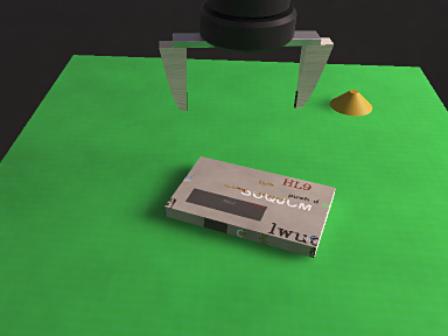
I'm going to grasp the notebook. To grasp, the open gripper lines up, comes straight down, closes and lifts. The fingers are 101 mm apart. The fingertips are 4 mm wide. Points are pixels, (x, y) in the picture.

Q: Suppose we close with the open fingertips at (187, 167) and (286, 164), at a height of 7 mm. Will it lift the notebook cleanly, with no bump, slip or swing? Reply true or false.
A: false
